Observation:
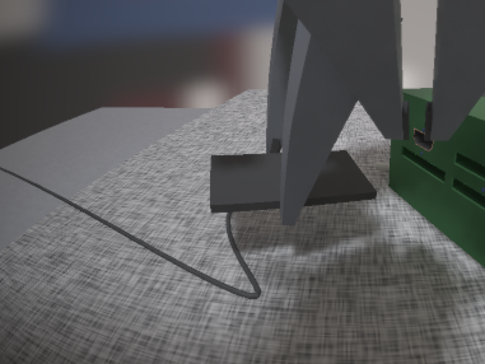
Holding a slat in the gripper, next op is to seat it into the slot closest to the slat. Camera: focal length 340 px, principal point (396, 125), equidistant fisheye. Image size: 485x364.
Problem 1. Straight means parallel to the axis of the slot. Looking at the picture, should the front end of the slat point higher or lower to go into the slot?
higher

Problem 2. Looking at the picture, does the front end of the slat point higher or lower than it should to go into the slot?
lower

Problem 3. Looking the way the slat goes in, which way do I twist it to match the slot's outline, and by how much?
Counterclockwise, 8°

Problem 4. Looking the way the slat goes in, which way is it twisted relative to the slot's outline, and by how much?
Clockwise, 8°

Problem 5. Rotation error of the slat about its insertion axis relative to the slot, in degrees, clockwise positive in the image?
+8
